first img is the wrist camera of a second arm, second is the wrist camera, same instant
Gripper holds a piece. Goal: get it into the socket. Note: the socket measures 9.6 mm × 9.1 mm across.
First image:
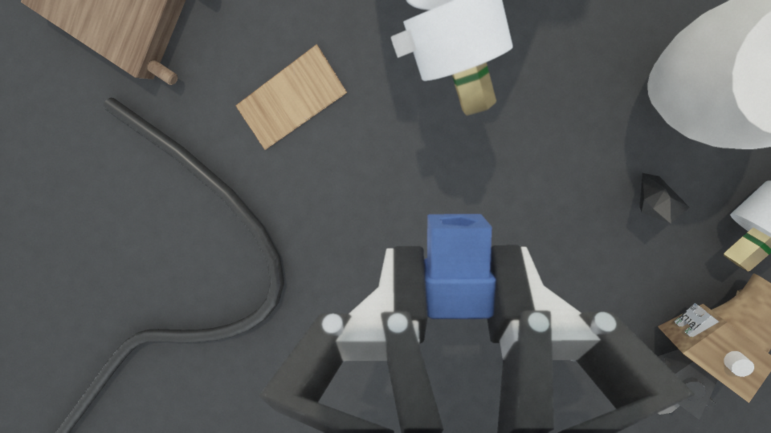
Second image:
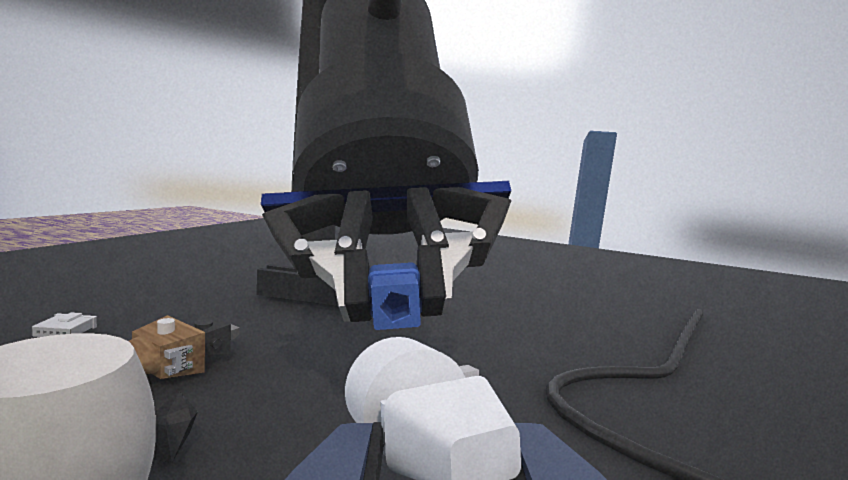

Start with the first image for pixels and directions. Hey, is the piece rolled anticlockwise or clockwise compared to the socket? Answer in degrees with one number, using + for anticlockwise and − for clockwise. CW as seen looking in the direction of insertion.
-3
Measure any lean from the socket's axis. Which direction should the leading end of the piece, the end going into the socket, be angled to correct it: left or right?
left
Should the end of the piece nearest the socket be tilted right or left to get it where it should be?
left
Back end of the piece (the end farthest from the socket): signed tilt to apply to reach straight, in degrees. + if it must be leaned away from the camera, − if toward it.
13°
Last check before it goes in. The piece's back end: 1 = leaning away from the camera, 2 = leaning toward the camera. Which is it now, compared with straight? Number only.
2
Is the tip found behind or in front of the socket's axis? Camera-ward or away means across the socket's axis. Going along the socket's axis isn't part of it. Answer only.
behind
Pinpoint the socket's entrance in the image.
(457, 220)
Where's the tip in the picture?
(478, 108)
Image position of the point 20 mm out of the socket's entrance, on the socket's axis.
(460, 143)
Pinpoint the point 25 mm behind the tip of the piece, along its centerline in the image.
(450, 8)
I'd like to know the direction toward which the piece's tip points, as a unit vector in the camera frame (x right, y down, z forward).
[0.35, 0.85, 0.38]
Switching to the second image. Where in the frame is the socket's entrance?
(396, 306)
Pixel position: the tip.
(377, 372)
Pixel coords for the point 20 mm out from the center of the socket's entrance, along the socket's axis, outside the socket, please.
(398, 330)
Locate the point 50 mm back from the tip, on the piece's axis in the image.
(481, 454)
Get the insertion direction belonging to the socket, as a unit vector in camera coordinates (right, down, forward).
[-0.09, -0.17, 0.98]
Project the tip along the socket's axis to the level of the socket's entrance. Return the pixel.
(379, 331)
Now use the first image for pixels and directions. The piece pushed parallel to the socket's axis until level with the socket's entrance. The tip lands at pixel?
(474, 213)
